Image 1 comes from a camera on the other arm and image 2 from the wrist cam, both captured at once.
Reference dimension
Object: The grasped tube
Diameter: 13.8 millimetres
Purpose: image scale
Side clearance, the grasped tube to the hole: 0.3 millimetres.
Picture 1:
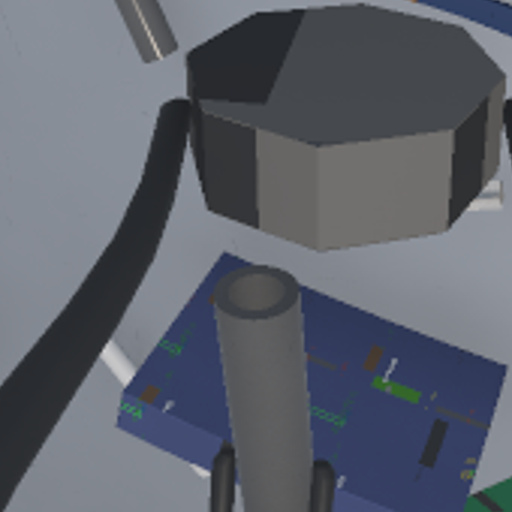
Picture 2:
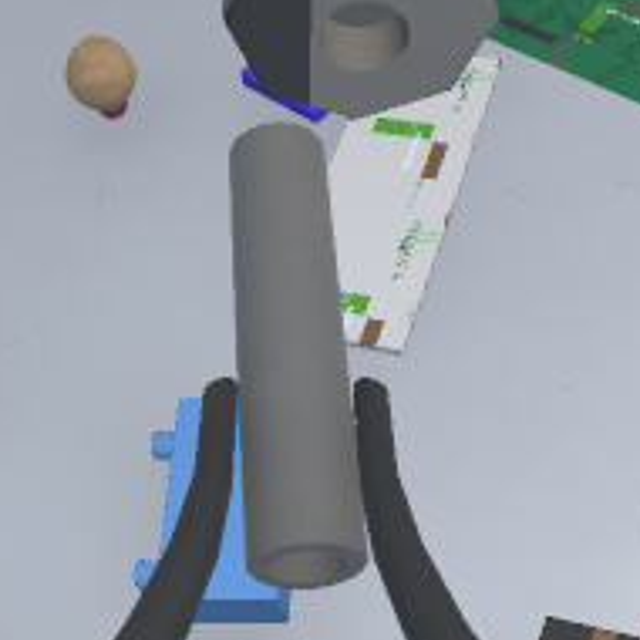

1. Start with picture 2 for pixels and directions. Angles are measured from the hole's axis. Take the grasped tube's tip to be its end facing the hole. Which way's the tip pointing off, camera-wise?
Toward the camera.
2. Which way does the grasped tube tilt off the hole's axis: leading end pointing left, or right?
Left
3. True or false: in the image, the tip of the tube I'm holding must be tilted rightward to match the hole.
True
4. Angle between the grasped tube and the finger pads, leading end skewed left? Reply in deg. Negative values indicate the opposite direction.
+4
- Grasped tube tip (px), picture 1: (256, 291)
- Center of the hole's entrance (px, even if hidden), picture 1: (348, 155)
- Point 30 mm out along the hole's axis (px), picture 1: (345, 315)
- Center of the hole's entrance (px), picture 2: (364, 36)
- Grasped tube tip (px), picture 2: (277, 156)
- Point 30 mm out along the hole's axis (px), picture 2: (378, 171)
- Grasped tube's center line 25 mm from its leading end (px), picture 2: (287, 297)
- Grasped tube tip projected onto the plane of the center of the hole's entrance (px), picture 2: (275, 37)
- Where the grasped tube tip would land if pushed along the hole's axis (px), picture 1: (251, 147)
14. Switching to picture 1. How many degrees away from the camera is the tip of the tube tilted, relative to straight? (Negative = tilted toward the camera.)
-2°
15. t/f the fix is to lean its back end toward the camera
true
